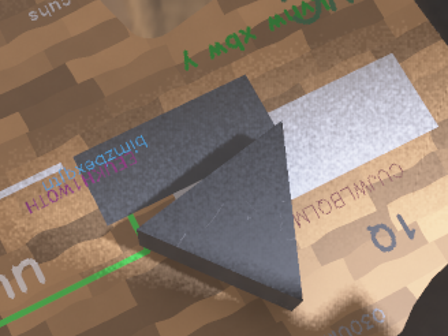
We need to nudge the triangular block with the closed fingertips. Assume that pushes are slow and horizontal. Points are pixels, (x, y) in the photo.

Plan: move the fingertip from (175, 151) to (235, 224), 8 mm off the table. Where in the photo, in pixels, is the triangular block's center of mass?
(237, 224)

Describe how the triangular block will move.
It slides along with almost no turn.
